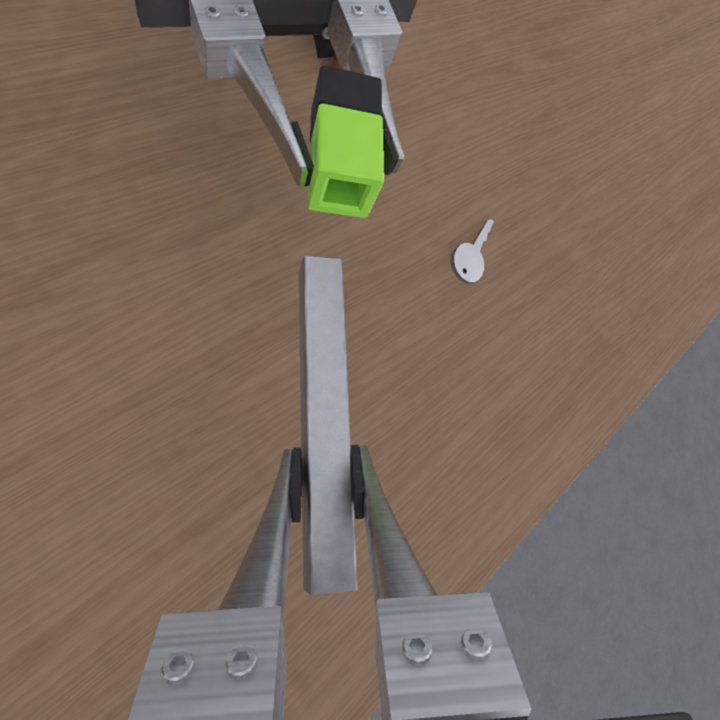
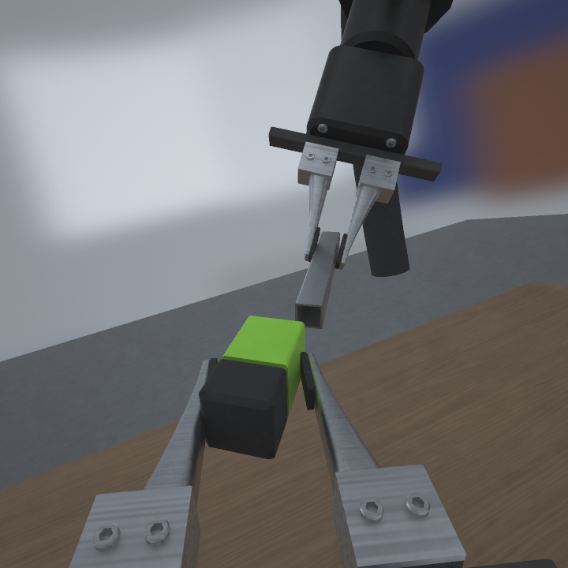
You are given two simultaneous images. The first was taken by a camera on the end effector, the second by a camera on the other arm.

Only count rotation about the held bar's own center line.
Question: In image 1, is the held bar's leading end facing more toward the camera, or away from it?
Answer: Away
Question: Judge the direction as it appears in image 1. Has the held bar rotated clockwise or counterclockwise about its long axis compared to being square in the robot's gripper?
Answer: Clockwise
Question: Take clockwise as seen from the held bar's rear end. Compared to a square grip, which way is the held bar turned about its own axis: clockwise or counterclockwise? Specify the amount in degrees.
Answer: Clockwise, 12 degrees
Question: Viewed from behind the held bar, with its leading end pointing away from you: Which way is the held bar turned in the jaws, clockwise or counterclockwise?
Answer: Clockwise
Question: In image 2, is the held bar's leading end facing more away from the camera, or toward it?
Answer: Toward
